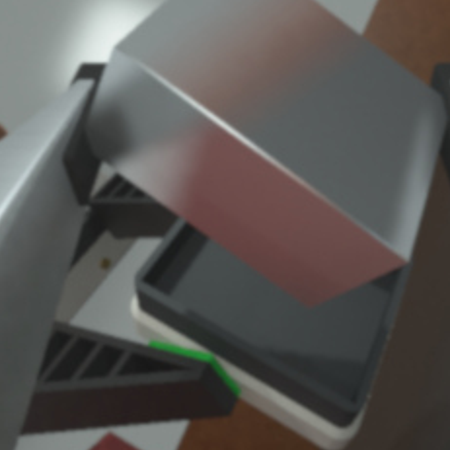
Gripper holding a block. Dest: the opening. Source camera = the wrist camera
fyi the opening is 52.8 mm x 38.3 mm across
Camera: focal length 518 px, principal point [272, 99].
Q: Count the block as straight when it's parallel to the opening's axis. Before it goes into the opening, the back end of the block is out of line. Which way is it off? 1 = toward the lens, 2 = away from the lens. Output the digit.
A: 1
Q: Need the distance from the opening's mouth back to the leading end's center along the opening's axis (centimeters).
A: 3.47
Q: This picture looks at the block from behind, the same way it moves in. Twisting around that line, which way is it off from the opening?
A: Counterclockwise.
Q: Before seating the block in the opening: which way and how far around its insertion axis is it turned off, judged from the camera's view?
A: counterclockwise 3.4°
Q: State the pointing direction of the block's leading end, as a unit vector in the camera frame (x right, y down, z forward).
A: [-0.44, 0.52, 0.73]
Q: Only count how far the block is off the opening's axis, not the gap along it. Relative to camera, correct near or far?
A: Near
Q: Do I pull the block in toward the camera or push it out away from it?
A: Pull it in toward the camera, 1.9 mm.
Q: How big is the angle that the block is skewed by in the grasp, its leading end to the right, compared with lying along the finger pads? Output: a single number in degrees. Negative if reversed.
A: -25.9
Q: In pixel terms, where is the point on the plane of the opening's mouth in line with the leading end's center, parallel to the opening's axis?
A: [230, 251]
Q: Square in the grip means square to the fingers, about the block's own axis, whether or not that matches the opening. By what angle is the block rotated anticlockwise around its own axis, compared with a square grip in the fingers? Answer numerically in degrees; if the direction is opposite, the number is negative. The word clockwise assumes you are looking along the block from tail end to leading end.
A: -26.8
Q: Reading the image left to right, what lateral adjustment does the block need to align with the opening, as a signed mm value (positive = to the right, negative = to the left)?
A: +12.4 mm
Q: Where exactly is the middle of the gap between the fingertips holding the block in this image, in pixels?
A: [272, 86]
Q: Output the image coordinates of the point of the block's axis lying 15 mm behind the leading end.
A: [273, 121]
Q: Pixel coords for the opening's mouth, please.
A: [280, 267]
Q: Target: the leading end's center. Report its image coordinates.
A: [240, 158]
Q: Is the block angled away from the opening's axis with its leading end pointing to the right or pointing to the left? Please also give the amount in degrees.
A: 21.0° left
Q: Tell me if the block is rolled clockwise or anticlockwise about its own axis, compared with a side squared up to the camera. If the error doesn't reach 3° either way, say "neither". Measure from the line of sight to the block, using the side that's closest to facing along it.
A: anticlockwise
